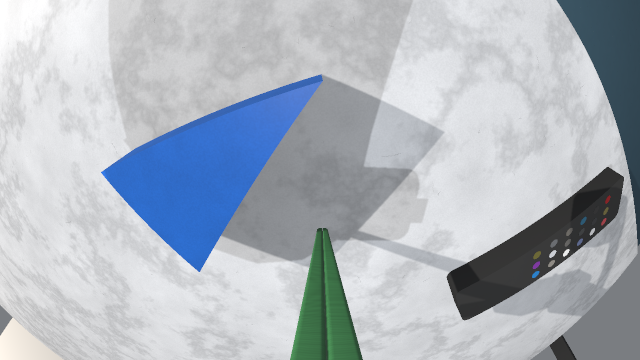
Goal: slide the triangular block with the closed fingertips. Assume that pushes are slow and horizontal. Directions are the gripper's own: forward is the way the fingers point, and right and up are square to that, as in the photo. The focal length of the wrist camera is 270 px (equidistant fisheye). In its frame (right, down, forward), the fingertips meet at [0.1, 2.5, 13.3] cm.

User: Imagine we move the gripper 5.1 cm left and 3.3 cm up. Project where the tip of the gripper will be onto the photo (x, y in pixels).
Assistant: [215, 167]

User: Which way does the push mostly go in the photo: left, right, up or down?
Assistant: left

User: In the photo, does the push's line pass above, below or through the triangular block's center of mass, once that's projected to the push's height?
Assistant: Through it

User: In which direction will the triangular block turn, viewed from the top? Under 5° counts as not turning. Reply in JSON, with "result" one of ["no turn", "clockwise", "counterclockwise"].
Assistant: {"result": "no turn"}

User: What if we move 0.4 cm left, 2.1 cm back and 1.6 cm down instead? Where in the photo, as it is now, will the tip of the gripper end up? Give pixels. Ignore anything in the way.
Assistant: [313, 283]

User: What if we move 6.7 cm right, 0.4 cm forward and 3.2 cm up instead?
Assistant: [457, 174]
